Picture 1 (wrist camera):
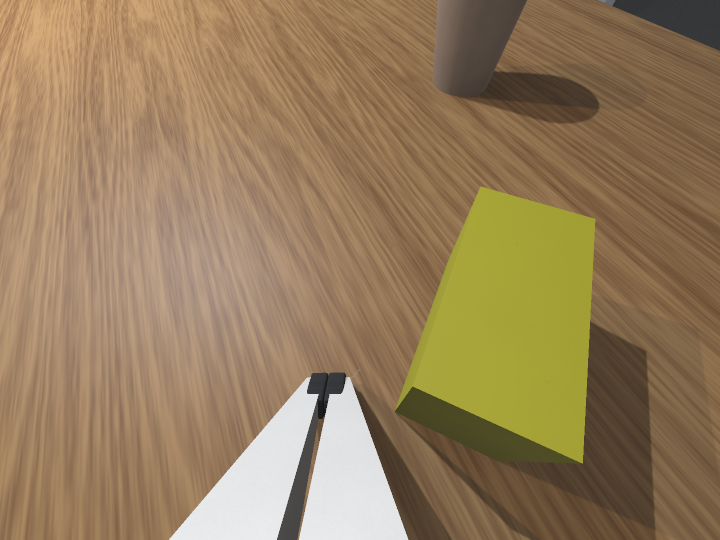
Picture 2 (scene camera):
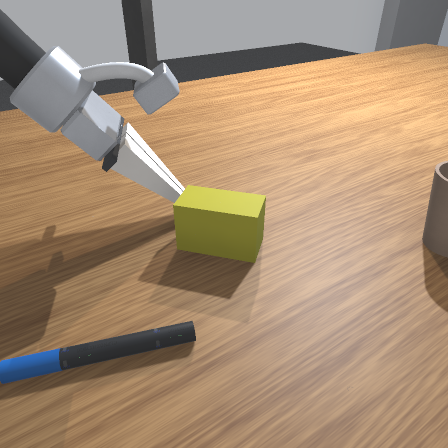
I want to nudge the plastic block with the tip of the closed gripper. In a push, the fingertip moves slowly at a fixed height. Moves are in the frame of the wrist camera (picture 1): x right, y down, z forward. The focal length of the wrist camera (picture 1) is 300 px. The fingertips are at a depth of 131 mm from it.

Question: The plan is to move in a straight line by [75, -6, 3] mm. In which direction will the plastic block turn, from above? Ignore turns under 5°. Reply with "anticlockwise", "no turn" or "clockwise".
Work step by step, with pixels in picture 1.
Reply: The push goes from [328, 381] to [497, 365].
In picture 1, it goes mostly right.
The center of mass is at [488, 321]. Projected to the push's height, it's at [470, 340].
The push's line passes below the center of mass.
Pushing right, below the center of mass, turns it counterclockwise.
Answer: anticlockwise
